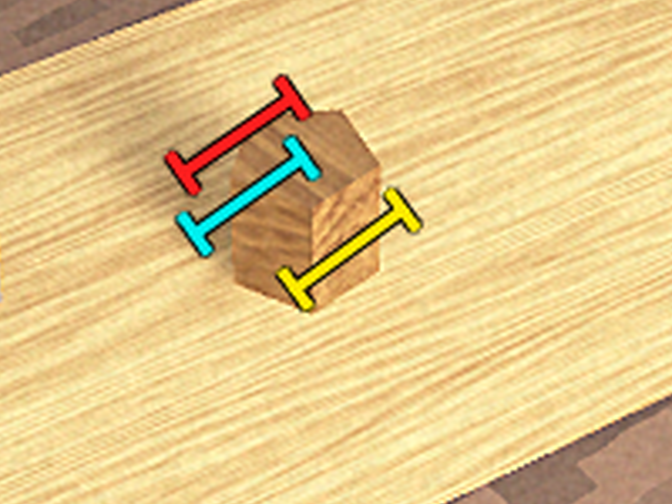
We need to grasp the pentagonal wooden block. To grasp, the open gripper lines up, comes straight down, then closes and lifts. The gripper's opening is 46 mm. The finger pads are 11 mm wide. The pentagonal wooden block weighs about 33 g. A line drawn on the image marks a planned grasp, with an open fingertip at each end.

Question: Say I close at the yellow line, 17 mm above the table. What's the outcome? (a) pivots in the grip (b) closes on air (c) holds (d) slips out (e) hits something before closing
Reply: c
